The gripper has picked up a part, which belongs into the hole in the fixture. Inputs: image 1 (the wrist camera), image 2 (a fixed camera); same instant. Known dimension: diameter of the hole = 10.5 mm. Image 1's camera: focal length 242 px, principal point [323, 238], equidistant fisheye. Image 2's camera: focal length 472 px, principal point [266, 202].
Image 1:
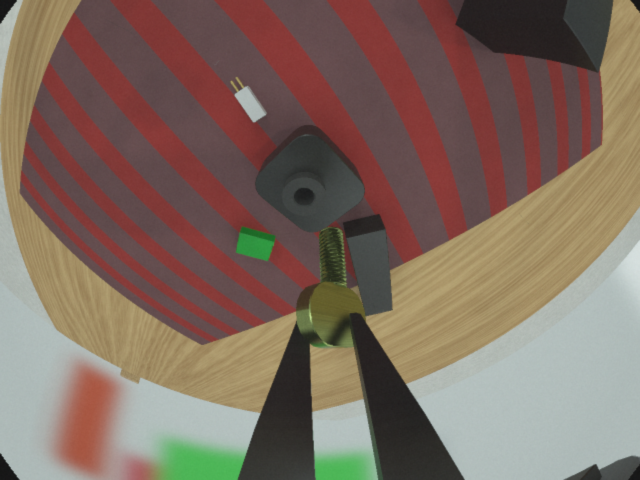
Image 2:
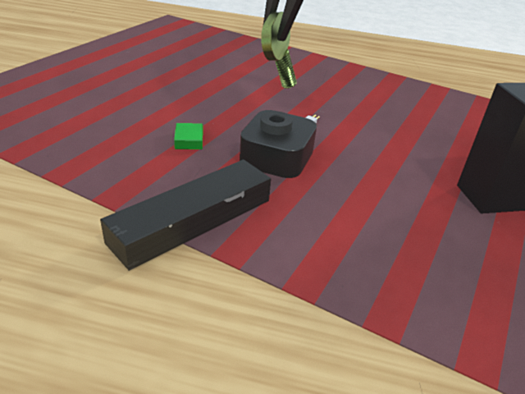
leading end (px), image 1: [330, 232]
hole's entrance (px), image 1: [304, 197]
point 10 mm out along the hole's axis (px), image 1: [304, 208]
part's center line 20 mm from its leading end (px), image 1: [333, 279]
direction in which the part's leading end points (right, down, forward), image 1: [-0.04, -0.87, 0.49]
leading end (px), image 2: [289, 84]
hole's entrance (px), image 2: [276, 118]
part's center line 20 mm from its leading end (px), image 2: [282, 57]
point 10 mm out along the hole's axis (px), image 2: [277, 105]
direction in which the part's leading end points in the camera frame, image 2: [0.26, 0.66, 0.70]
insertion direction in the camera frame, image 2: [-0.07, 0.79, 0.61]
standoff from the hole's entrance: 30.0 mm
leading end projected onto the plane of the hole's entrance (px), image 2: [285, 125]
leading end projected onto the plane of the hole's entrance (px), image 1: [326, 196]

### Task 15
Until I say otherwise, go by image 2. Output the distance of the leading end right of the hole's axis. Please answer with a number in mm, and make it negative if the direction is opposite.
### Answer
6.3

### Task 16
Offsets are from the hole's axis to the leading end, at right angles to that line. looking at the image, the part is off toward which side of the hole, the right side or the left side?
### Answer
the right side

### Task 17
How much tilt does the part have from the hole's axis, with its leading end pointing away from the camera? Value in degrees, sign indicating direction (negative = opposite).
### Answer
11

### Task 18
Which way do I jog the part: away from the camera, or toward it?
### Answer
away

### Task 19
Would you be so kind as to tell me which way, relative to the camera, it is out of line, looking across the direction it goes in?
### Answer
Toward the camera
